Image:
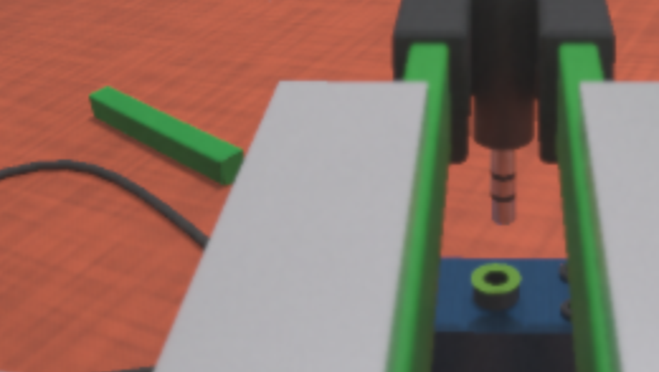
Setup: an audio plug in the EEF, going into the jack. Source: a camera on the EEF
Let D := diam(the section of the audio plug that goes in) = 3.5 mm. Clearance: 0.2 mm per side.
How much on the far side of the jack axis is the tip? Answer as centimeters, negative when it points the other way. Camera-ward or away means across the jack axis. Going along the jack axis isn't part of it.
-0.21
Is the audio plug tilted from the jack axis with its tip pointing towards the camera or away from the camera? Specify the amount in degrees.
0.0°
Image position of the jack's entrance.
[495, 278]
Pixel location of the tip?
[503, 220]
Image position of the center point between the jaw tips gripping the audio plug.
[503, 33]
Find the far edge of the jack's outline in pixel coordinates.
[495, 270]
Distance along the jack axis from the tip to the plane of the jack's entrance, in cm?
1.19 cm
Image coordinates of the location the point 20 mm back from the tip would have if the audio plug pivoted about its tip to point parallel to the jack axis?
[503, 96]
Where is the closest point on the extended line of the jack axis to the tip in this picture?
[495, 212]
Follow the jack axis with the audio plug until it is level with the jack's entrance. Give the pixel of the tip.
[503, 286]
